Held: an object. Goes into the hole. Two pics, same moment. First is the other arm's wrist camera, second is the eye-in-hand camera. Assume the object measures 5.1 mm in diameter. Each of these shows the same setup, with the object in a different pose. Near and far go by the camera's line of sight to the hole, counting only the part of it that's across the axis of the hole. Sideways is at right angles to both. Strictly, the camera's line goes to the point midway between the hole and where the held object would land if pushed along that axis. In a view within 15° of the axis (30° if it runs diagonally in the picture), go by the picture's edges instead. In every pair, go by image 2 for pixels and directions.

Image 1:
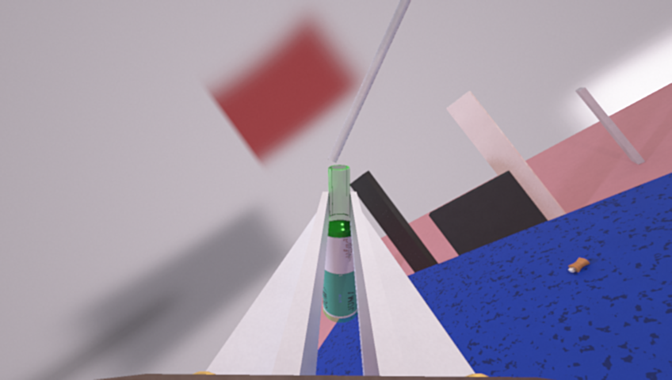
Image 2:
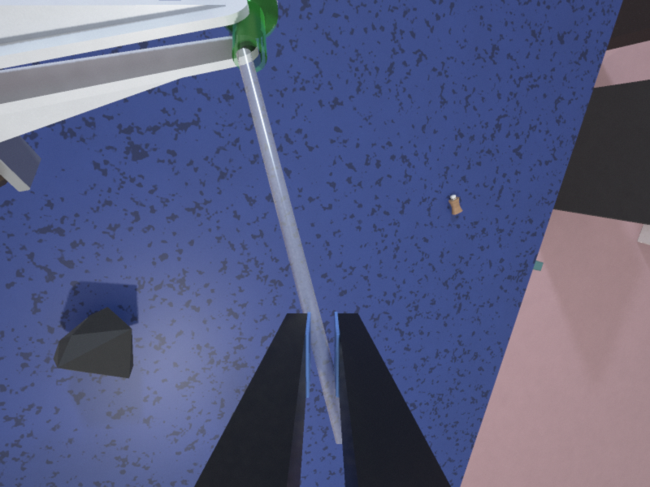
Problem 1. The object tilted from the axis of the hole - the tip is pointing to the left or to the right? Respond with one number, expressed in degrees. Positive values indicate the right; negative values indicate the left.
-12

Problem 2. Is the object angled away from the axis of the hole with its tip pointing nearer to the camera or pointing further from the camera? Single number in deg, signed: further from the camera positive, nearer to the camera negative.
-24

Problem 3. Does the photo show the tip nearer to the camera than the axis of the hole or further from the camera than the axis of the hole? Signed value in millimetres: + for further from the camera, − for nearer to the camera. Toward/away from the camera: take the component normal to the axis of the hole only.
-3.4
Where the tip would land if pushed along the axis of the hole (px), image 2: x=243, y=47

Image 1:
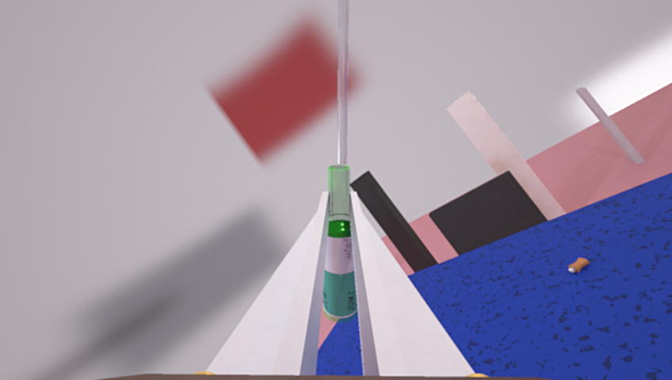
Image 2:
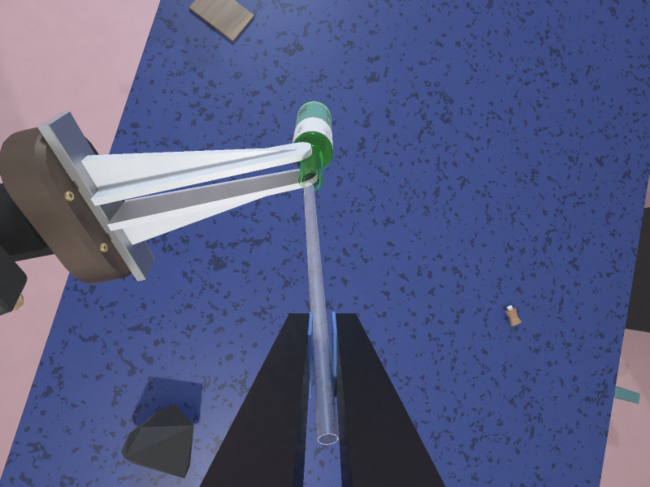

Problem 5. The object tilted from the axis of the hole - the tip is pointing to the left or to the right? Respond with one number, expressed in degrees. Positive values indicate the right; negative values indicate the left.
-4

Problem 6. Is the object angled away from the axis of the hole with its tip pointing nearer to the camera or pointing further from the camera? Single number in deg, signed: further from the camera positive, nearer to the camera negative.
0

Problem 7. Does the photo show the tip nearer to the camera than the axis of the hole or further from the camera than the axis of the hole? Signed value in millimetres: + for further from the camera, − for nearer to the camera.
2.3
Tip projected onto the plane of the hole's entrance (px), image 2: x=308, y=184

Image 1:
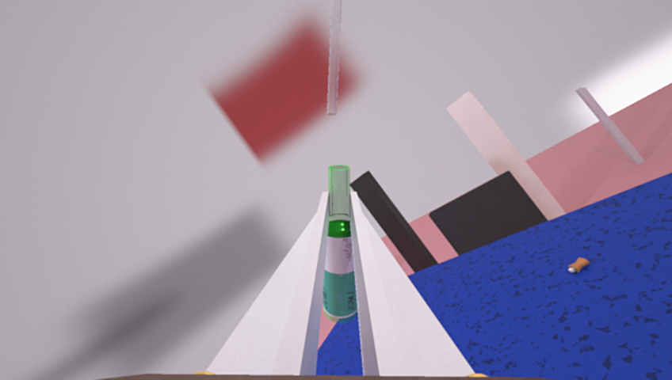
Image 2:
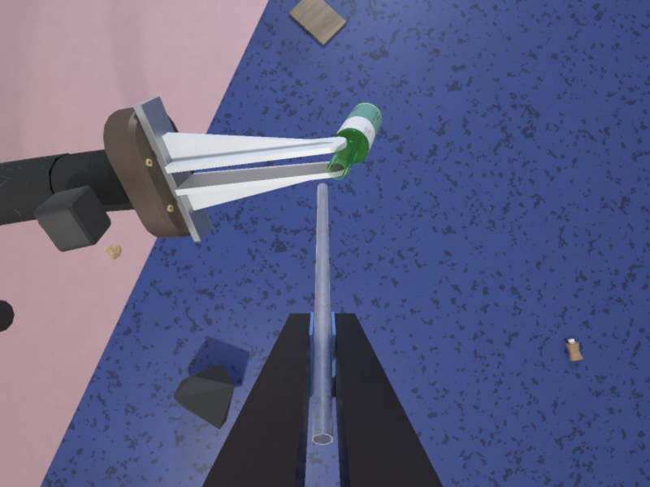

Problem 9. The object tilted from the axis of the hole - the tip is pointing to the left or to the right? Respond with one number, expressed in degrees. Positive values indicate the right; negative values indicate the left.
-14

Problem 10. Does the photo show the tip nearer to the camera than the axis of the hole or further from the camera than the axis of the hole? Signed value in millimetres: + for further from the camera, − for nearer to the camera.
-2.5
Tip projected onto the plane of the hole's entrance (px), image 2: x=335, y=165
